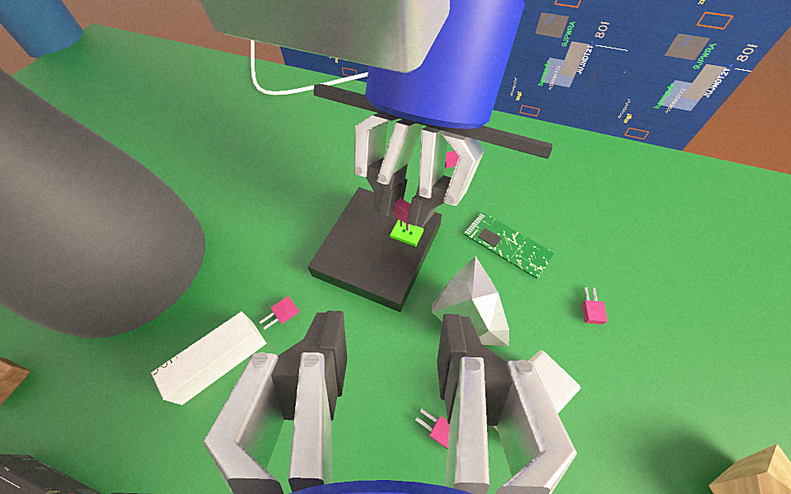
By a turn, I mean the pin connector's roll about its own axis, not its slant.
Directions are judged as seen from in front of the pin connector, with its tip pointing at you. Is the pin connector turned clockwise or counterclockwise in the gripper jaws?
Counterclockwise
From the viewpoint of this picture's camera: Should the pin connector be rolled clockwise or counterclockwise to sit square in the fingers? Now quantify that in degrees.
16 degrees counterclockwise
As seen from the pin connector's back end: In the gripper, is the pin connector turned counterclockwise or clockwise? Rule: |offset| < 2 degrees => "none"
Clockwise
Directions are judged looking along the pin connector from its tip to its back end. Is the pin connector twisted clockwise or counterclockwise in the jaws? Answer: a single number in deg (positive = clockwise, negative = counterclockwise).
-16
